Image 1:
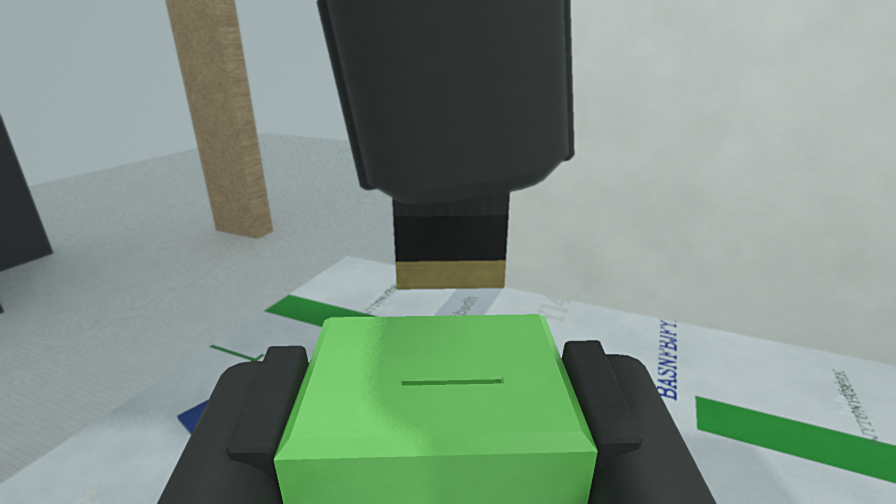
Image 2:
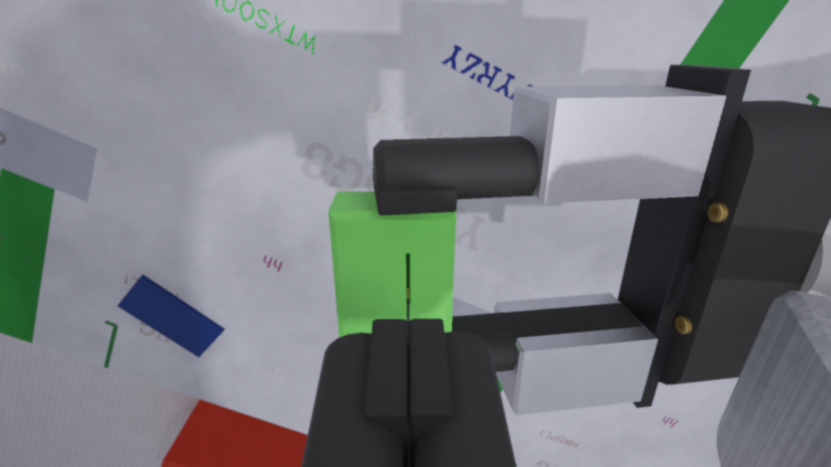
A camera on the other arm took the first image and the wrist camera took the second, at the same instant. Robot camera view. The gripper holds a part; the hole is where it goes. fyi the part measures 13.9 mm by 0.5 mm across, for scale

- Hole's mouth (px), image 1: (451, 380)
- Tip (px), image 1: (450, 288)
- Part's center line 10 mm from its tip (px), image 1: (451, 215)
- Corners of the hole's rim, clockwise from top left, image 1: (401, 379), (501, 377), (502, 382), (401, 384)
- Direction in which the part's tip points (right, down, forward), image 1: [0.00, 0.90, 0.43]
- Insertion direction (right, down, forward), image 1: [0.00, 0.90, 0.43]
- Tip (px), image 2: (408, 316)
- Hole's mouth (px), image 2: (408, 279)
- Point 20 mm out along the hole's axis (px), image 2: (408, 329)
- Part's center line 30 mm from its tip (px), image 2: (408, 430)
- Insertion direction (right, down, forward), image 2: [-0.02, -0.41, 0.91]
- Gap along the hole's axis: 15.2 mm
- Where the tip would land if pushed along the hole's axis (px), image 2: (407, 280)
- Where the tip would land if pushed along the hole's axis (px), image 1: (450, 380)

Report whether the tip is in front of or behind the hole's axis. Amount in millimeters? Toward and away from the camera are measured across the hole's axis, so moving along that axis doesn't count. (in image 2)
Behind, 0.2 mm

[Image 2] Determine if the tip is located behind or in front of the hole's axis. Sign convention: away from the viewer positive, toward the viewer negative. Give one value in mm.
0.2

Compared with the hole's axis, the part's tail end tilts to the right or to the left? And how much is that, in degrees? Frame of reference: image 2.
0°

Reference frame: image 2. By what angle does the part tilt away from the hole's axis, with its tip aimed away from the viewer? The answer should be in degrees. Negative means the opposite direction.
0

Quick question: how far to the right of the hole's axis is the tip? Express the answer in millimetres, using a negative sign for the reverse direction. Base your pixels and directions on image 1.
-0.2
